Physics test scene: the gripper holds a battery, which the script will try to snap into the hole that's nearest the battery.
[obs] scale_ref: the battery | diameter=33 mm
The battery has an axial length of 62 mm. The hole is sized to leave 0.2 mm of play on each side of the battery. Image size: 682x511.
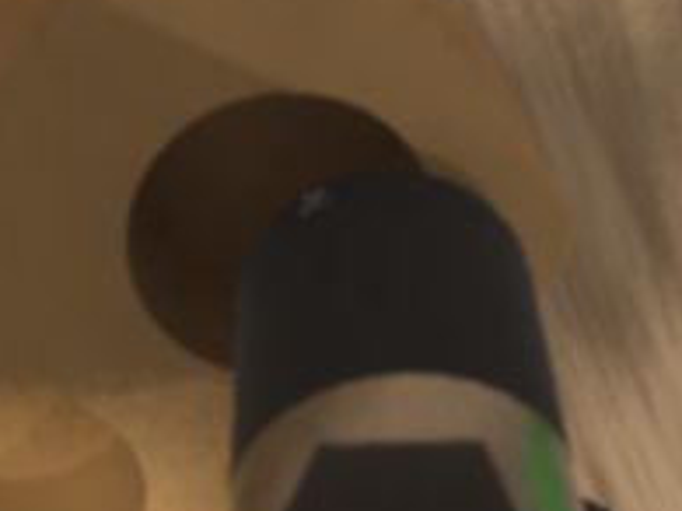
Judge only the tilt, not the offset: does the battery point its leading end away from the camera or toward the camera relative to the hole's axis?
away

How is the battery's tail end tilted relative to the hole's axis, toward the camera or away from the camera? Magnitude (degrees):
toward, 3 deg

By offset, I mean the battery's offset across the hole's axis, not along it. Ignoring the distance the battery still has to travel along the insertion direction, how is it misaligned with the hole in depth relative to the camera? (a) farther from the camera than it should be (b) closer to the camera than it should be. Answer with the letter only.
a

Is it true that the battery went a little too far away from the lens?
Yes

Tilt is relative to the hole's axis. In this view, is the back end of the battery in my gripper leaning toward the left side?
Yes

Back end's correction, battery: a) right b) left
a

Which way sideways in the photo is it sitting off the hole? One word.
right

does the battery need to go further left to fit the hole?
yes
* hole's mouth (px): [286, 250]
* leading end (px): [386, 309]
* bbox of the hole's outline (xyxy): [126, 92, 439, 376]
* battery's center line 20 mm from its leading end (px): [396, 429]
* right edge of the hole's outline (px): [437, 204]
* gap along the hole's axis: 2.3 mm
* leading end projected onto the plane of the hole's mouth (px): [382, 296]
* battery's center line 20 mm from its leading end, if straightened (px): [424, 429]
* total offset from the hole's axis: 12.5 mm
